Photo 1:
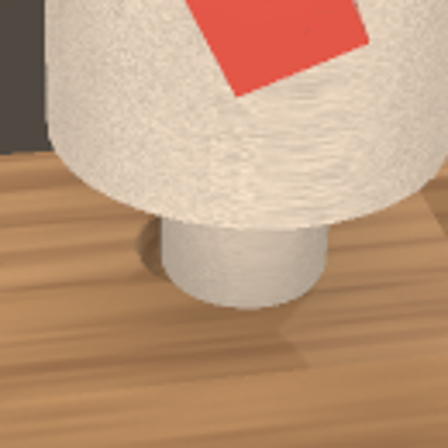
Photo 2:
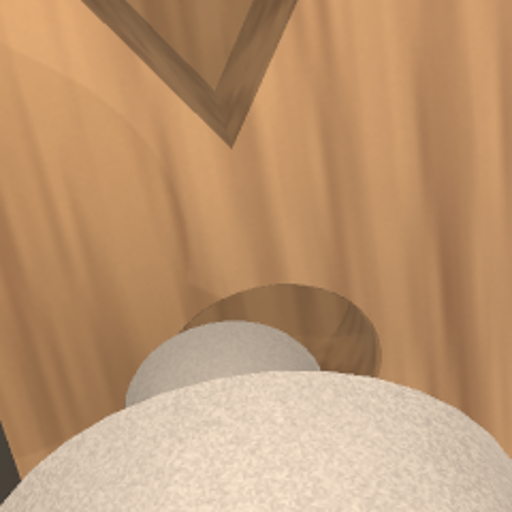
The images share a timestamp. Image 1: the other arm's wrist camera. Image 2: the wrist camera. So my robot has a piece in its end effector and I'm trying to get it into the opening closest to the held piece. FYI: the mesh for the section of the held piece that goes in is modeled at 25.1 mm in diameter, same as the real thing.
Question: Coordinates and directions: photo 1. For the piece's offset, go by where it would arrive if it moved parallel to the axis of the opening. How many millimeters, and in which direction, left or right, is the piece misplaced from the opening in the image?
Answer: 2.7 mm, right

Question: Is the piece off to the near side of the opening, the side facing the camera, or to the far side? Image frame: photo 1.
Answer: near

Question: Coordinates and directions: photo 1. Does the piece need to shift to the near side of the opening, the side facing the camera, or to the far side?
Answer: far
